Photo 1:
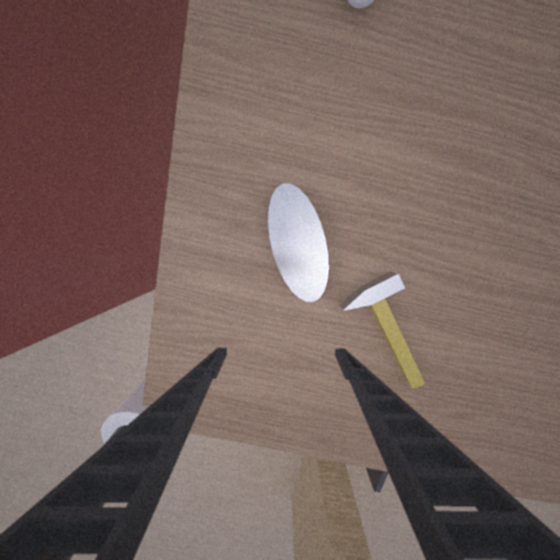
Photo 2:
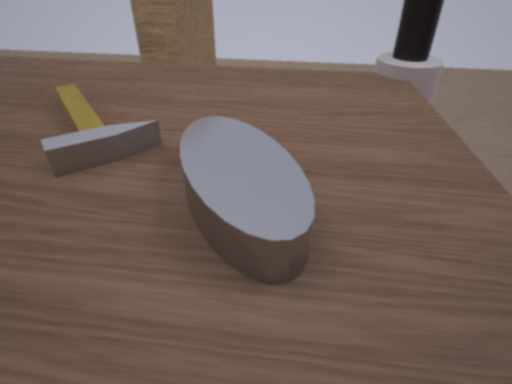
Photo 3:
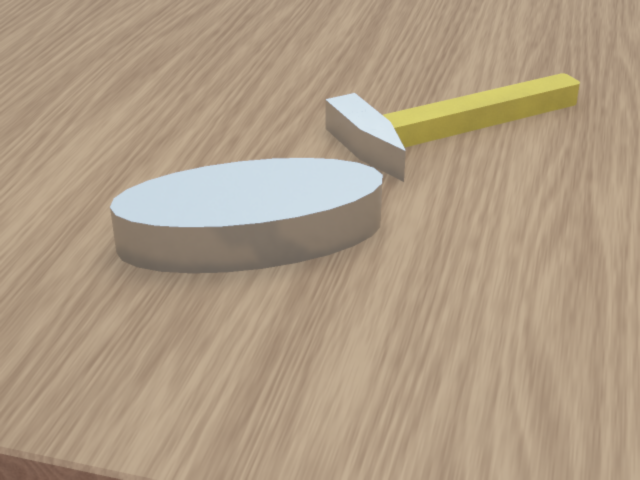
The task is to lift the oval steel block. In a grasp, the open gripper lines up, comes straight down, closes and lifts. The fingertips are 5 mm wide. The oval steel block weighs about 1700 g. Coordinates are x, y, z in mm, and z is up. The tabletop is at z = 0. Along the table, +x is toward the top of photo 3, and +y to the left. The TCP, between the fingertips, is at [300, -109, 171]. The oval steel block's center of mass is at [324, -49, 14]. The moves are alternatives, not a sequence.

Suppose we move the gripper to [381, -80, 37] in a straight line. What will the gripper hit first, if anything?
Nothing

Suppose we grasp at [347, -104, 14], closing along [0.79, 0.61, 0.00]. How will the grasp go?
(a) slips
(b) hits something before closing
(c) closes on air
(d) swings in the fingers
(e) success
a

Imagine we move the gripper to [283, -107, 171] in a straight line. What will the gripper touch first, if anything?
Nothing

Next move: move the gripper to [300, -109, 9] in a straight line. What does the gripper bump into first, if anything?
The oval steel block

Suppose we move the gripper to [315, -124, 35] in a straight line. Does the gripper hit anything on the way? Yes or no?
No
